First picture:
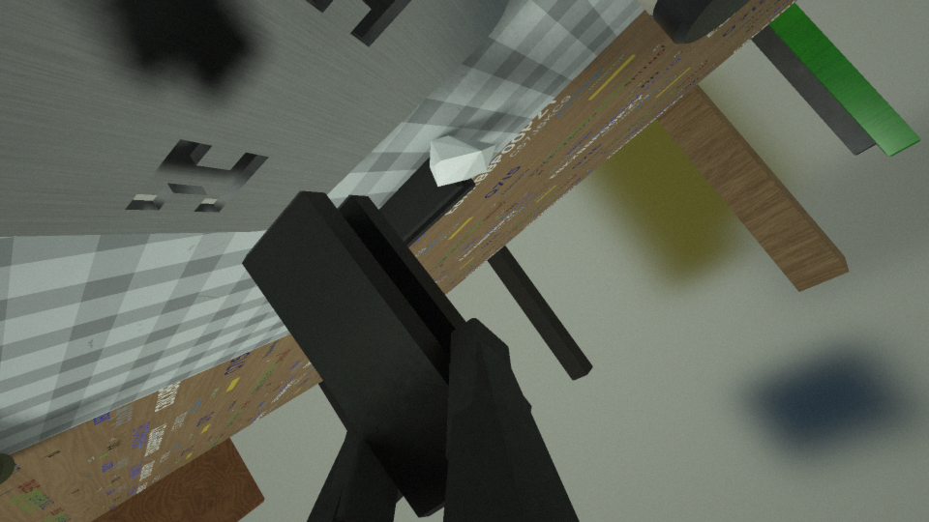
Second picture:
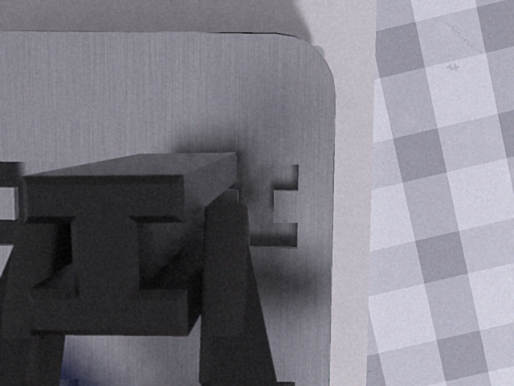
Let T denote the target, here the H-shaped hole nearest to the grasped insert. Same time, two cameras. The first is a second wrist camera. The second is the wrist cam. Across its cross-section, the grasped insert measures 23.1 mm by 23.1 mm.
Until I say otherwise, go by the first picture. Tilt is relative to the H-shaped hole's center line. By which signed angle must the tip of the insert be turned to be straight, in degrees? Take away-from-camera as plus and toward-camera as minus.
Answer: -2°

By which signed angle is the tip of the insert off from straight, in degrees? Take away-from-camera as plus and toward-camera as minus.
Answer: +2°

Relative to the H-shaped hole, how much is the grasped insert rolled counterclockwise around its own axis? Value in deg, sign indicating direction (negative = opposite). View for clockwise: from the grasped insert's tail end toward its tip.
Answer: 1

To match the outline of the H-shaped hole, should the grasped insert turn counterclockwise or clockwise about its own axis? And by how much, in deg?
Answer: Clockwise, 1°

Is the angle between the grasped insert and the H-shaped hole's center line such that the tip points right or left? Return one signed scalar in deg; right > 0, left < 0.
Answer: -3

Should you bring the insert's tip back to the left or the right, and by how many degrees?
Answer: The right, 3°

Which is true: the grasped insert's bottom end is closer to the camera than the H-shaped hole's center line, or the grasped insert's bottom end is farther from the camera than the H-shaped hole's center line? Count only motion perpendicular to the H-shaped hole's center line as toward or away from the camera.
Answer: Closer

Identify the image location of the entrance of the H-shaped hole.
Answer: (202, 181)

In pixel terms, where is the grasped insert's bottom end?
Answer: (306, 223)

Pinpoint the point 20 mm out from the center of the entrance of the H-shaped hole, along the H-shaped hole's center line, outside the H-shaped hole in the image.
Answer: (243, 247)

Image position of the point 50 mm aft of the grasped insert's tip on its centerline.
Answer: (435, 398)

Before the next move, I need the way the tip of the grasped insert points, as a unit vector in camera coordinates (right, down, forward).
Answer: [-0.62, -0.77, 0.15]

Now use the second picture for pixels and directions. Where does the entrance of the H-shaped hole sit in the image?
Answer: (255, 206)

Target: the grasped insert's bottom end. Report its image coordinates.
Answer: (190, 200)

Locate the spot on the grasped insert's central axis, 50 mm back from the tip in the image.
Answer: (134, 237)

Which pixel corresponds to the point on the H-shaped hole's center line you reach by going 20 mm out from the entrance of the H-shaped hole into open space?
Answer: (254, 217)

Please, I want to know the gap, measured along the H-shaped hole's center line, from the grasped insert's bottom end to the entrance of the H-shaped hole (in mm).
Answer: 24.6 mm

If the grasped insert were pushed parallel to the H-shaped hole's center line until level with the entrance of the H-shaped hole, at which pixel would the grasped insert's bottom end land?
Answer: (200, 189)

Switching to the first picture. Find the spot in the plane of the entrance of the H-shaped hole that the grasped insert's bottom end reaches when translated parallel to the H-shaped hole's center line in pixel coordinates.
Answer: (254, 142)

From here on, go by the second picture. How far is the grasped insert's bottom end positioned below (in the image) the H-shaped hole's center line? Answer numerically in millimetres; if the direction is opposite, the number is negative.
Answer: -4.6

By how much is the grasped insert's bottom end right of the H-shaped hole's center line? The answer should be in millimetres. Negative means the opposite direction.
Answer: -15.3
